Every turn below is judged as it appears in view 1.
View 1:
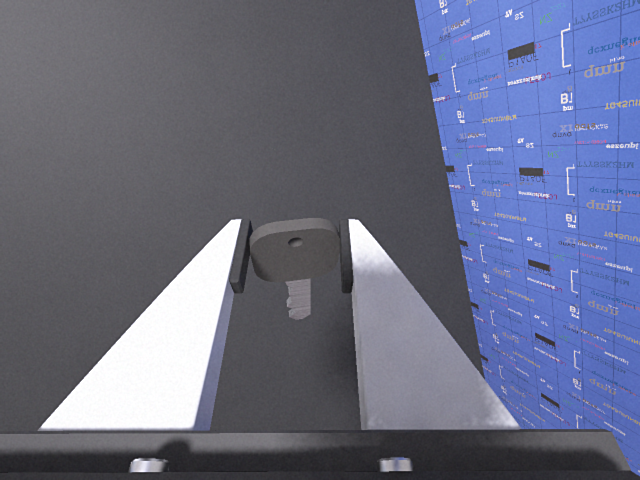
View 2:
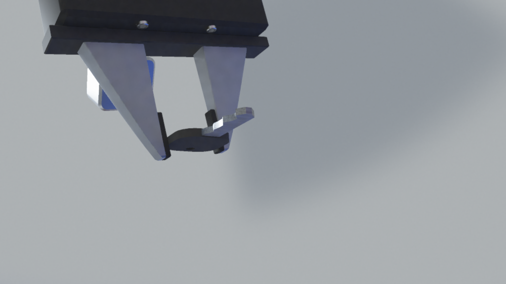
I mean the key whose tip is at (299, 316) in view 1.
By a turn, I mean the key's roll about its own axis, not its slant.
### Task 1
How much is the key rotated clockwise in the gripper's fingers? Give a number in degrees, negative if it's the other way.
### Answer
-9
